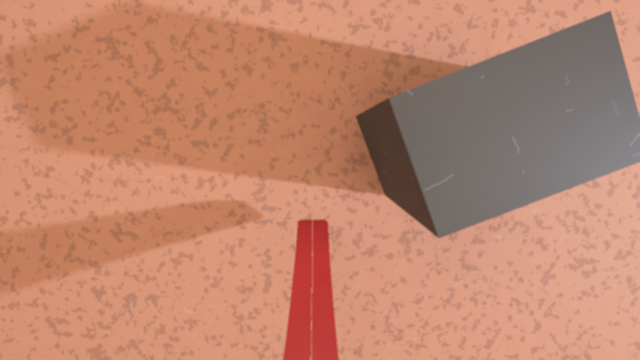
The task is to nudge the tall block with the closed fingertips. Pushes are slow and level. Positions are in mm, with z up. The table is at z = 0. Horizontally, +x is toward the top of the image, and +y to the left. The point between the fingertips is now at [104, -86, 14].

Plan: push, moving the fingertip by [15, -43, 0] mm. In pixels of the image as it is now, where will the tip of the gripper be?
[426, 185]

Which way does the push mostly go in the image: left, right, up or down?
right

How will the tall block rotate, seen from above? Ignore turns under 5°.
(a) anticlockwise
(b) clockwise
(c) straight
a

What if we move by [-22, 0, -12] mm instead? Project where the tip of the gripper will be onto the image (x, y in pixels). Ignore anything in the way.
[313, 268]

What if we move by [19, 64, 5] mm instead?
[132, 177]
